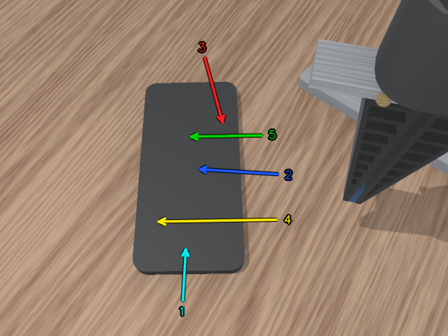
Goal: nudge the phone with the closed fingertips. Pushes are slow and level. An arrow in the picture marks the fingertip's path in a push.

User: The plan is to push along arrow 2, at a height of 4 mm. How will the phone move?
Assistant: It slides along with almost no turn.

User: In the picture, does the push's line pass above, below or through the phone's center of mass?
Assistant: Through it

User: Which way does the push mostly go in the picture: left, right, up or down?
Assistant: left

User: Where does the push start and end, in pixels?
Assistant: From [277, 174] to [200, 169]
